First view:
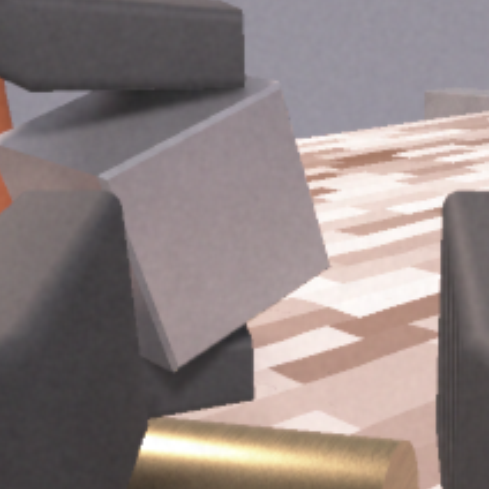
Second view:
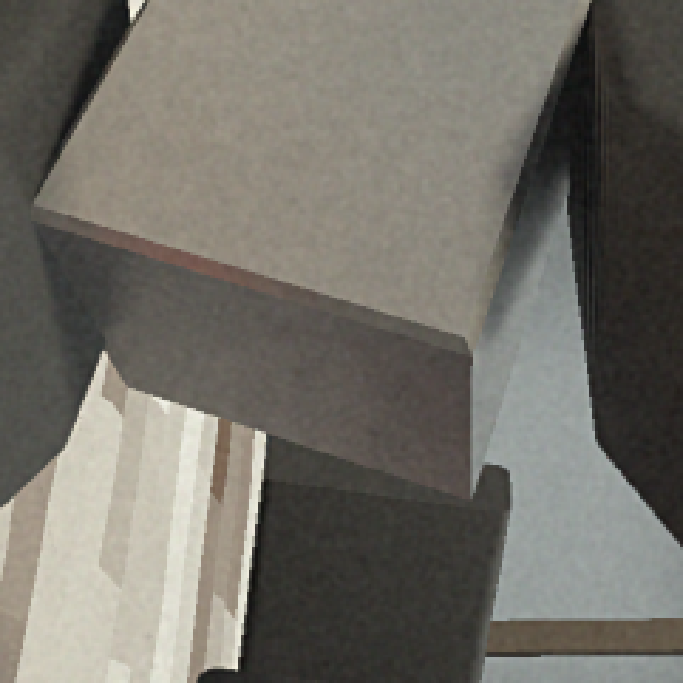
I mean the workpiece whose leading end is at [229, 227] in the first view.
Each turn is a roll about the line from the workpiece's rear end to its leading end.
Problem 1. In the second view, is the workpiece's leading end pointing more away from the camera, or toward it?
Away
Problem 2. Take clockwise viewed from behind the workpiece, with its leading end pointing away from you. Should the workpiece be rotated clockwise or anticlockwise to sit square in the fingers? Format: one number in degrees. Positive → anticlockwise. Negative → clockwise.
18
